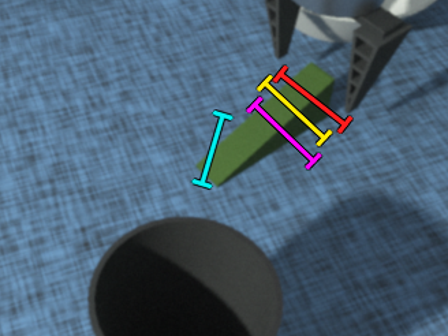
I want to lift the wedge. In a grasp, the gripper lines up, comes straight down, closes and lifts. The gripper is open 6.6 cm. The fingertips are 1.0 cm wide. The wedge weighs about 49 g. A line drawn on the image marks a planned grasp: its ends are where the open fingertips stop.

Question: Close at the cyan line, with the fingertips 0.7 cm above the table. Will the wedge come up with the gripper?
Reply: No.
